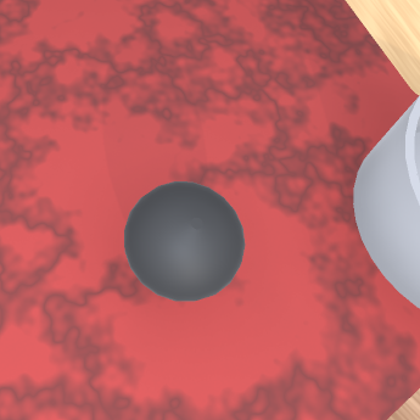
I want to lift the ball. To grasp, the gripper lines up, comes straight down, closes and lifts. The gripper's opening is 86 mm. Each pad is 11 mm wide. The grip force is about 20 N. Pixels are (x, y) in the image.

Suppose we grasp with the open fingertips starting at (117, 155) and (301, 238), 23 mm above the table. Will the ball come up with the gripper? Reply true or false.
false
